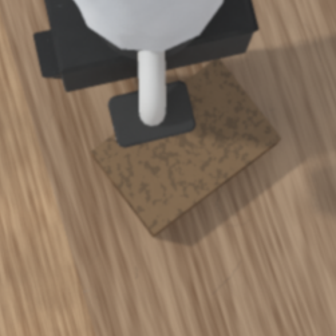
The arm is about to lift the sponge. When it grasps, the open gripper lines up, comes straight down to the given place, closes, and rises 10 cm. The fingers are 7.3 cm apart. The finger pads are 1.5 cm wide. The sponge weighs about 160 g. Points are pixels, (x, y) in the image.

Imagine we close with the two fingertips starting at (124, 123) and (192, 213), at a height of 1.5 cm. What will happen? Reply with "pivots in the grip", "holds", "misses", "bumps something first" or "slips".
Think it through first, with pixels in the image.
Way in: clear.
The fingers overlap it by 1.4 cm from their tips.
Width at the pads: 6.6 cm
Once gripped, the pads press on it head-on.
Weight: about 160 g
Center of mass: (185, 147), 2.2 cm horizontally from the middle of where it's gripped
The pads can hold that.
Answer: holds
